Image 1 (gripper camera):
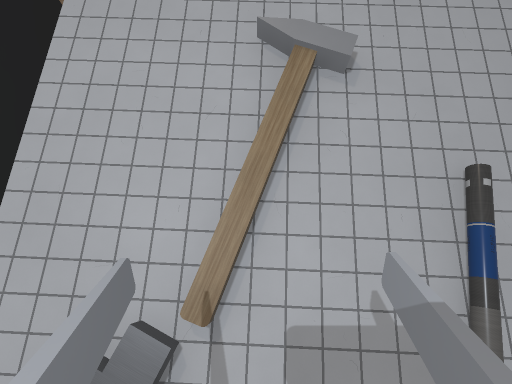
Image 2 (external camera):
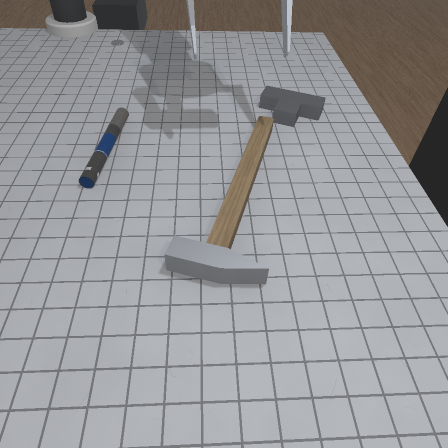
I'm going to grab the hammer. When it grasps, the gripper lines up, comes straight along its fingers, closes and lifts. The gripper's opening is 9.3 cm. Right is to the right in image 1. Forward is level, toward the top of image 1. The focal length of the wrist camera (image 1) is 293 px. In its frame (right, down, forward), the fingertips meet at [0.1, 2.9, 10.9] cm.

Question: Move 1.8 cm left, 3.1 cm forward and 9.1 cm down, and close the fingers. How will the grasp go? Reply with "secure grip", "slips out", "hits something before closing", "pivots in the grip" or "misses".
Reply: pivots in the grip

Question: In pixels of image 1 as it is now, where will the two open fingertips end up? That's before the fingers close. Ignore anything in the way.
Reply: [165, 229] and [298, 226]

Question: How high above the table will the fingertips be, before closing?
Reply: 1.2 cm
